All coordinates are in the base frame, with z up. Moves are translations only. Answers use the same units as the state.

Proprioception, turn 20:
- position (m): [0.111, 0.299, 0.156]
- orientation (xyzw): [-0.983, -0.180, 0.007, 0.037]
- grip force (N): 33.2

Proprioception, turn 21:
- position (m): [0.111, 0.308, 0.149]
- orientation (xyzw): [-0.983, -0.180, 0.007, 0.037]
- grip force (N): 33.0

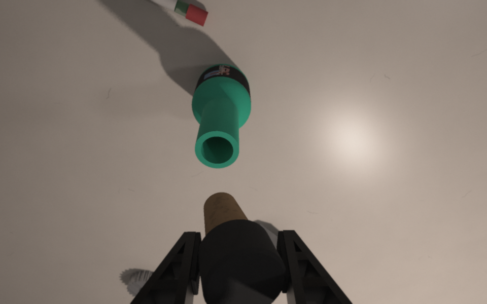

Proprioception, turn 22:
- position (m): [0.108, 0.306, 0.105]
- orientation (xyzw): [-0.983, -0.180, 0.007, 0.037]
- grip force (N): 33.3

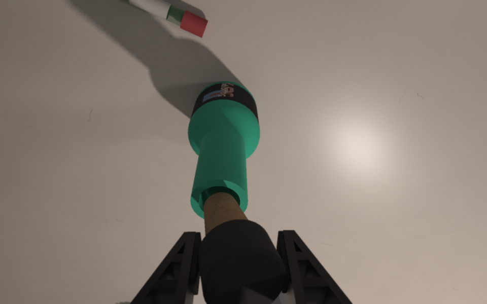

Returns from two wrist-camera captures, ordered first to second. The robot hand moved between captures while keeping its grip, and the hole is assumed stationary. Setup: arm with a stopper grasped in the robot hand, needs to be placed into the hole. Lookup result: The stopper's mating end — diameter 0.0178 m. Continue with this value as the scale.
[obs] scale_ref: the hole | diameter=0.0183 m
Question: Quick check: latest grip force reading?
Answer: 33.3 N
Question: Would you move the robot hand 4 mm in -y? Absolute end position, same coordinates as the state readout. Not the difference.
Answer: [0.108, 0.302, 0.105]
